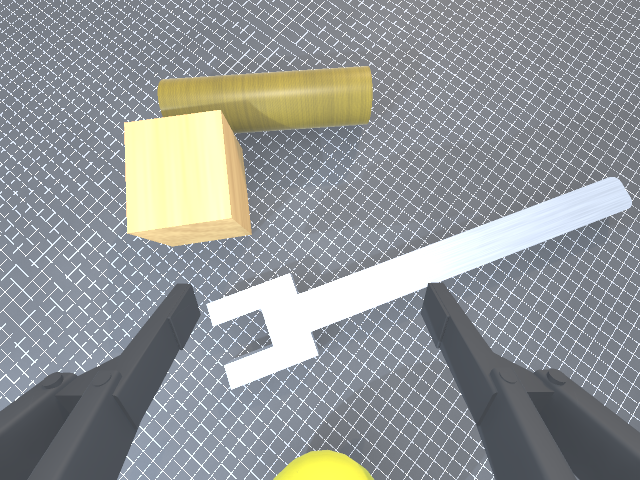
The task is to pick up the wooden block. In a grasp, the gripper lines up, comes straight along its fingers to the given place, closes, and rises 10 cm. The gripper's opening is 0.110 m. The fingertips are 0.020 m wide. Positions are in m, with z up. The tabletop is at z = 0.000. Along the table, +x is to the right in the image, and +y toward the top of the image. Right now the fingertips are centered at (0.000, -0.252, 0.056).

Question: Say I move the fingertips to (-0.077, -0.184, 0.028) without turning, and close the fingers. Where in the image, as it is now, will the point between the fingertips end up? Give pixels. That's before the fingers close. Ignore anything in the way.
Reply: (190, 186)

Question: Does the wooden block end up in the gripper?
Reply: Yes.
